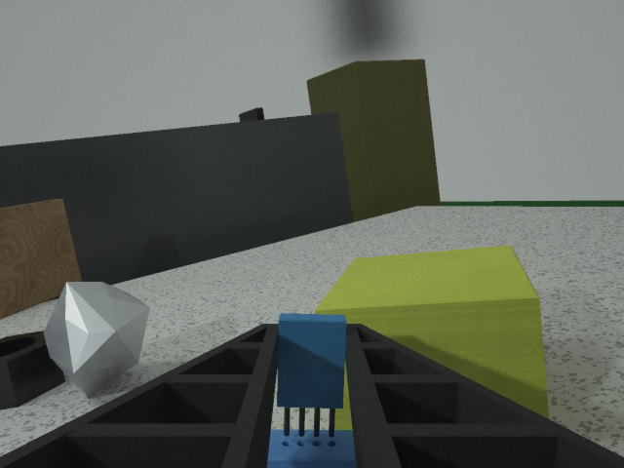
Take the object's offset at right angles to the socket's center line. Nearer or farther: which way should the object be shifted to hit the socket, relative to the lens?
Nearer
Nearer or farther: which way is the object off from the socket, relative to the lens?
Farther
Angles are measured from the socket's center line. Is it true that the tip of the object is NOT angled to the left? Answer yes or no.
no
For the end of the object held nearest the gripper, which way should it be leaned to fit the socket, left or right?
left
